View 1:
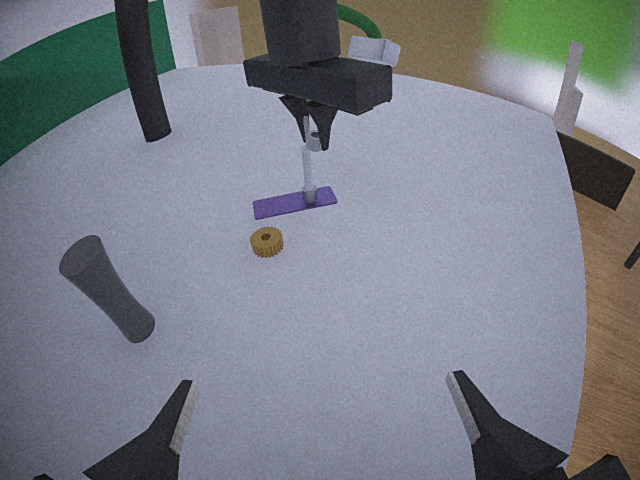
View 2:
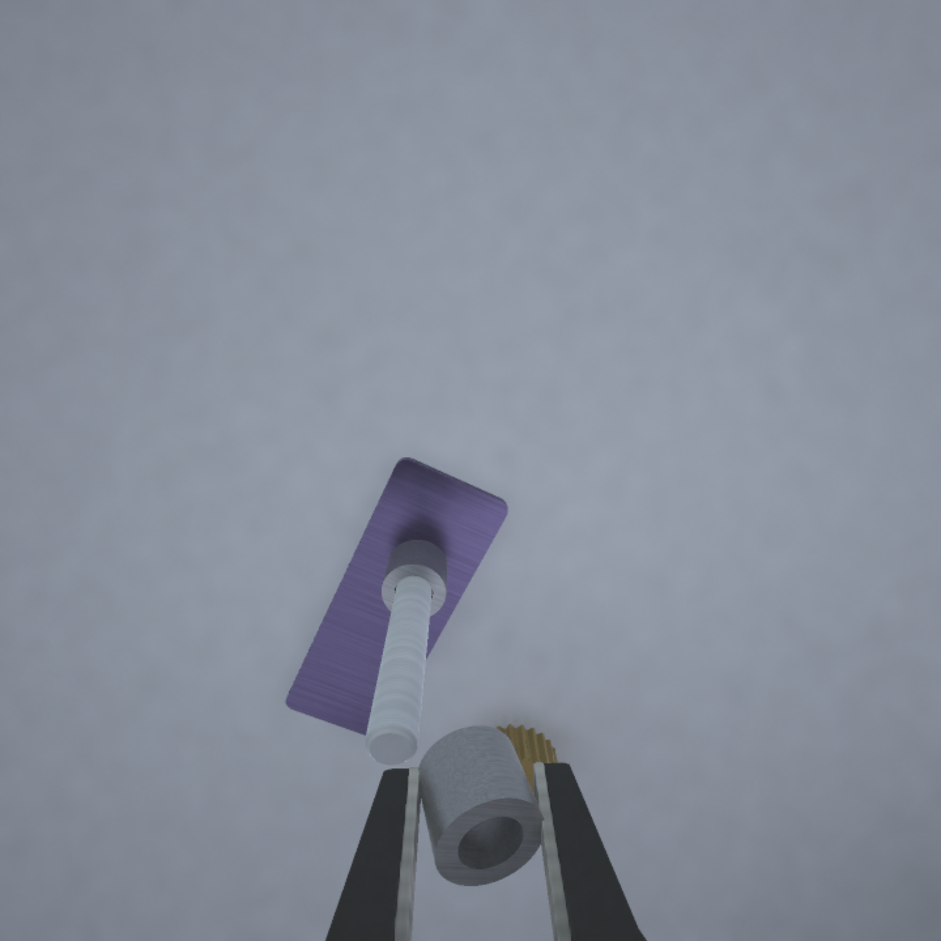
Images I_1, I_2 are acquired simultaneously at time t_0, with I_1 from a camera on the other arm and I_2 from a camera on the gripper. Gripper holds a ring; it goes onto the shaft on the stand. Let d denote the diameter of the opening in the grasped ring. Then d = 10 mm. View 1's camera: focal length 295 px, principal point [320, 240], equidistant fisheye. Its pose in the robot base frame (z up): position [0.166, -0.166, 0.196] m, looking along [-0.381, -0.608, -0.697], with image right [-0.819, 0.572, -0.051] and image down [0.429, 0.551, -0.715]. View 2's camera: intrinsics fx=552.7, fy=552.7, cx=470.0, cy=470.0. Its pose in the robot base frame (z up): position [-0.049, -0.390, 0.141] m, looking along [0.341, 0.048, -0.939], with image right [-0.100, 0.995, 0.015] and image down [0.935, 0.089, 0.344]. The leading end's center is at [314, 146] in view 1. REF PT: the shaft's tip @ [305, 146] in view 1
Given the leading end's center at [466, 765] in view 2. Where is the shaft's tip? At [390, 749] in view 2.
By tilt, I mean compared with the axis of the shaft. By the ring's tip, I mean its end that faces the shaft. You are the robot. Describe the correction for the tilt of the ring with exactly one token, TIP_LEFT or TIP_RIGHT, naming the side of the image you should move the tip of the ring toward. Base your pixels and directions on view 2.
TIP_RIGHT
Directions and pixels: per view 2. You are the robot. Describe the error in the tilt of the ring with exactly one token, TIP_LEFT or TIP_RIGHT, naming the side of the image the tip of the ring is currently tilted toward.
TIP_LEFT
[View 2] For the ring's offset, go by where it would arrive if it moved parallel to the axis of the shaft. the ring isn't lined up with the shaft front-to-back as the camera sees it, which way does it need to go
back, away from the camera
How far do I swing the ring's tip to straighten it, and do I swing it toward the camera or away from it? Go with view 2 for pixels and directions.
2°, toward the camera
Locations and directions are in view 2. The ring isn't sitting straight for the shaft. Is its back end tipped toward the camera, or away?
Toward
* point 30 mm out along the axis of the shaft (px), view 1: [303, 118]
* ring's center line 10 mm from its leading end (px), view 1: [315, 138]
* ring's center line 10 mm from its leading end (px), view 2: [483, 818]
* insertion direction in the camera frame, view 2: [-0.01, -0.34, 0.94]
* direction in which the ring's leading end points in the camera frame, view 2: [-0.26, -0.32, 0.91]
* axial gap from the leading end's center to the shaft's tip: 4.3 mm
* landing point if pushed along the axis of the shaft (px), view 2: [466, 744]
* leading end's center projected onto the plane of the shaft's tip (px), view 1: [315, 150]
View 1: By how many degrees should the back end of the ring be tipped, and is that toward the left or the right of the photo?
9°, toward the left.
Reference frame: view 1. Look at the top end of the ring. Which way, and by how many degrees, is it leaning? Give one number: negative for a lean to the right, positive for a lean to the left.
-9°
